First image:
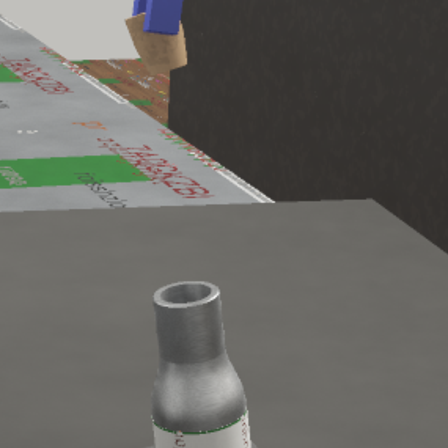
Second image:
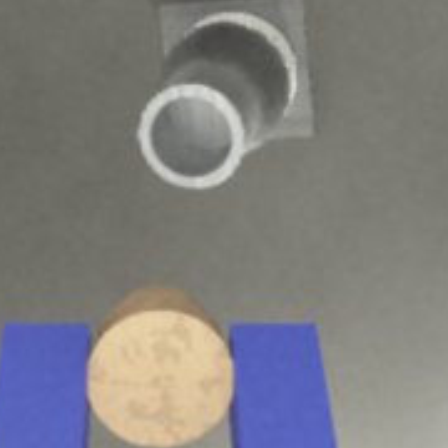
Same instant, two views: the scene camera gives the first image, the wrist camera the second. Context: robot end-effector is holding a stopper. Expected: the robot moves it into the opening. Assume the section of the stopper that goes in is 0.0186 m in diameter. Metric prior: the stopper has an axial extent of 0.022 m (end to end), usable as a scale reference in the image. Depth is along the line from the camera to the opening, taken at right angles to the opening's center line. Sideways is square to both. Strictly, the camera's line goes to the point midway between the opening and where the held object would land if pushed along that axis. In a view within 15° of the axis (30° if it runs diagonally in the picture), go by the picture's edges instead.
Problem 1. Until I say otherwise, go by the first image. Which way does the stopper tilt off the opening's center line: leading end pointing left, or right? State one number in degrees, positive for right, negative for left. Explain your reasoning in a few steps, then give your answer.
Leading end at [168, 69]
10 mm back along its center line: [160, 43]
If it were straight, that would be at [166, 43]
The difference has a component of 5.6 px left
At about 2.75 px/mm, that's 5.6 / 2.75 = 2.0 mm
Its tail end leans asin(2.0 / 10) = 12° that way, so its leading end points right
So: 12
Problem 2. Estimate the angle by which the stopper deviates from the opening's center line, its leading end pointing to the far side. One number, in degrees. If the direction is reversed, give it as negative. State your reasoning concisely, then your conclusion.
If it were straight, the stopper would be seen about 75° from end-on
It's seen about 87° from end-on
Its tail end leans 87 - 75 = 12° to the far side, so its leading end points to the near side
So: -12
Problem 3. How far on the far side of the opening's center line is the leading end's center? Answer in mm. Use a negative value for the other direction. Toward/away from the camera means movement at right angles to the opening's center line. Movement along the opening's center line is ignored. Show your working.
The first image: leading end at [168, 69], opening at [185, 293]
The second image: leading end at [158, 328], opening at [190, 137]
Let g be the gap along the axis, d the offset away from the first image's camera, and s the offset to the right in the first image
s ≈ 3.1 mm
In the first image it looks 81.7 mm out along the axis: 0.93 g + 0.37 d = 81.7
In the second image it looks 12.7 mm across the axis (right is positive): 0.93 d + 0.37 s = 12.7
Solving: g = 82.9 mm, d = 12.4 mm
So: 12.4
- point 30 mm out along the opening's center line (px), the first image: [177, 218]
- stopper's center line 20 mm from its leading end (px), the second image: [160, 374]
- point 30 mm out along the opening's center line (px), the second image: [161, 179]
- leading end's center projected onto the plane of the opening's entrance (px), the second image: [240, 162]
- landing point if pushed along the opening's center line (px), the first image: [192, 280]
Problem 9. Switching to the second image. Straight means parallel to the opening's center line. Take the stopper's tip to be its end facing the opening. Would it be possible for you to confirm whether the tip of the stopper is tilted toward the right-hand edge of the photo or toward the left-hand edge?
It is tilted toward the left-hand edge.
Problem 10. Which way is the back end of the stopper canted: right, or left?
It's canted right.
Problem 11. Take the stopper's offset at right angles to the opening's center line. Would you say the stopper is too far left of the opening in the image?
No
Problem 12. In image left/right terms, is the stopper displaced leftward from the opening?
No
